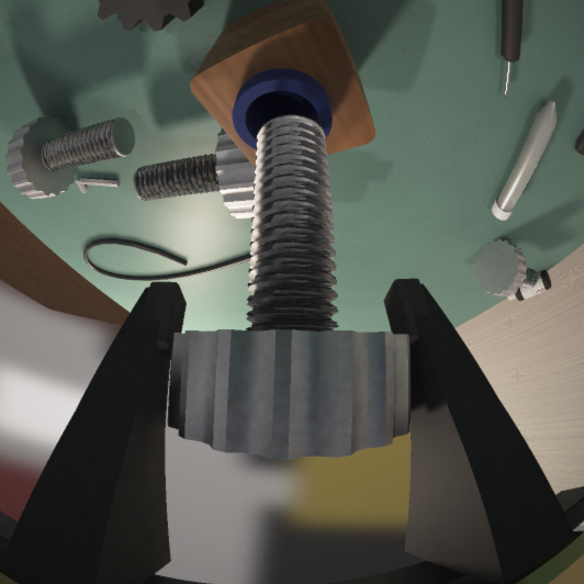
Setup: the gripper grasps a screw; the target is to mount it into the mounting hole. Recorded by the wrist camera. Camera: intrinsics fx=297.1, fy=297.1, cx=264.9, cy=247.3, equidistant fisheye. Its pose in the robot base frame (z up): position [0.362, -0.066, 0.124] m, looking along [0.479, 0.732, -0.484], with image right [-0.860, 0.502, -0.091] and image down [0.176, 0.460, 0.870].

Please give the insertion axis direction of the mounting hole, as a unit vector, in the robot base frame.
[0.00, 0.00, -1.00]
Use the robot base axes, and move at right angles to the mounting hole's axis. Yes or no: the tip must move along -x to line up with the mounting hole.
no
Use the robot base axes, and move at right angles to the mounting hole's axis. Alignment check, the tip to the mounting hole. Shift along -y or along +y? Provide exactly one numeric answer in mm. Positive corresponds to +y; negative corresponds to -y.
-3.6
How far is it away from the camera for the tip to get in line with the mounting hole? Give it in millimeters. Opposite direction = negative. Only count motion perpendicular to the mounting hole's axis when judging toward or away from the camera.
-2.4
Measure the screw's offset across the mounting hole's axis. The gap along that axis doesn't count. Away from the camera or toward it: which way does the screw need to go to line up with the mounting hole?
toward
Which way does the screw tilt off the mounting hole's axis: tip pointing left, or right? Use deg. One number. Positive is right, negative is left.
-3
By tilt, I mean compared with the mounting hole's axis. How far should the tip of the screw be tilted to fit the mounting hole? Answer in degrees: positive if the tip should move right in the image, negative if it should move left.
+3°
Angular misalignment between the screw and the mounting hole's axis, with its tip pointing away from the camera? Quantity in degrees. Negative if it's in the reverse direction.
-6
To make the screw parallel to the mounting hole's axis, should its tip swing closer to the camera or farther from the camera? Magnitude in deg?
farther, 6°
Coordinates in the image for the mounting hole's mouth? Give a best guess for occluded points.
x=281, y=122
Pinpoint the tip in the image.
x=291, y=138
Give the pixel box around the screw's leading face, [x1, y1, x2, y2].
[259, 114, 322, 158]
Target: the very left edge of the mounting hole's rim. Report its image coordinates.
x=245, y=120
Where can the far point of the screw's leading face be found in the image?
x=289, y=158
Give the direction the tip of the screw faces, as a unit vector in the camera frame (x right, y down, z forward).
[0.04, -0.92, 0.39]
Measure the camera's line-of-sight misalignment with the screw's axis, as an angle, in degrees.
46°
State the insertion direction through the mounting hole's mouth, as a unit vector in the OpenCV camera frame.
[0.09, -0.87, 0.48]
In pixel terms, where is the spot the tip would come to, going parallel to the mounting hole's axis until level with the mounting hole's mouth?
x=291, y=129
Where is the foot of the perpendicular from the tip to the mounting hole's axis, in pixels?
x=281, y=130
